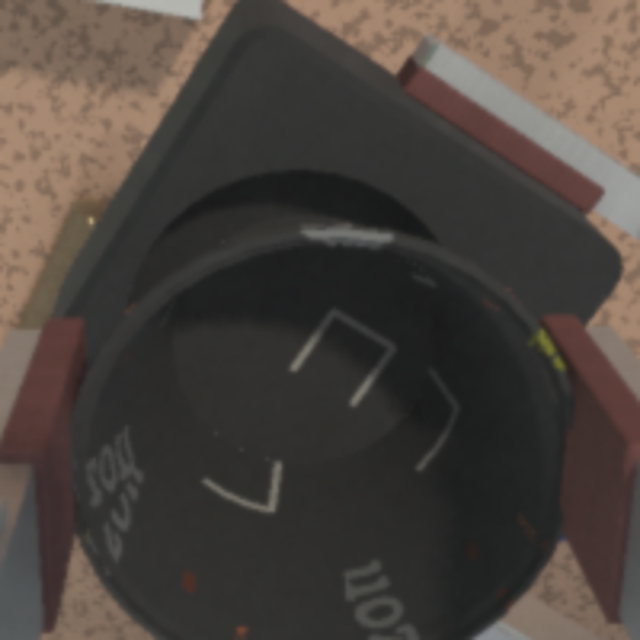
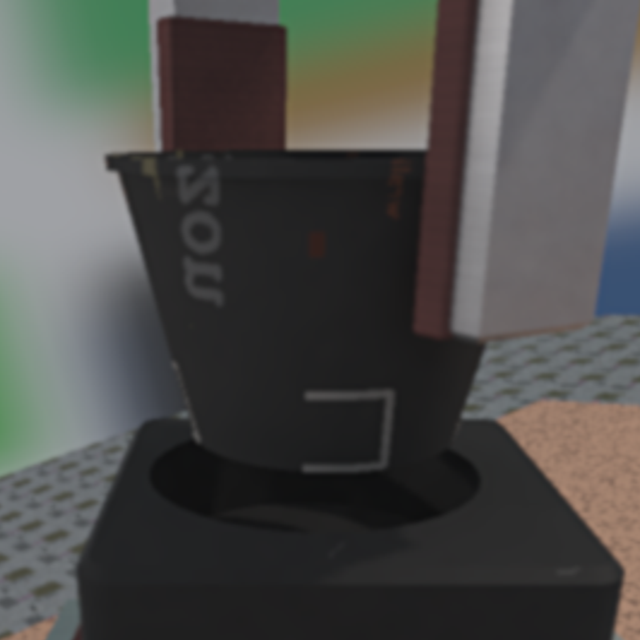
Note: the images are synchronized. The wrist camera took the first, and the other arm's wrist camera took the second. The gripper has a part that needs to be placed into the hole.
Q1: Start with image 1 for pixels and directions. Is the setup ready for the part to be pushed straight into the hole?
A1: Yes. It's lined up and straight, so slide it straight in.
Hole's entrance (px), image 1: (295, 334)
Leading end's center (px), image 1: (303, 345)
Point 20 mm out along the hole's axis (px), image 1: (302, 385)
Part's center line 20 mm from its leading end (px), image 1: (312, 400)
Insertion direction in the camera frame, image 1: [-0.05, -0.34, 0.94]
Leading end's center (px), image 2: (323, 428)
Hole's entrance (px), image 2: (313, 469)
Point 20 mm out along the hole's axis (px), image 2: (316, 350)
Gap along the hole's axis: 7.2 mm
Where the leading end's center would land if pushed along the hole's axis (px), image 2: (322, 469)
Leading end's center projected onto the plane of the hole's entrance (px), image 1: (300, 328)
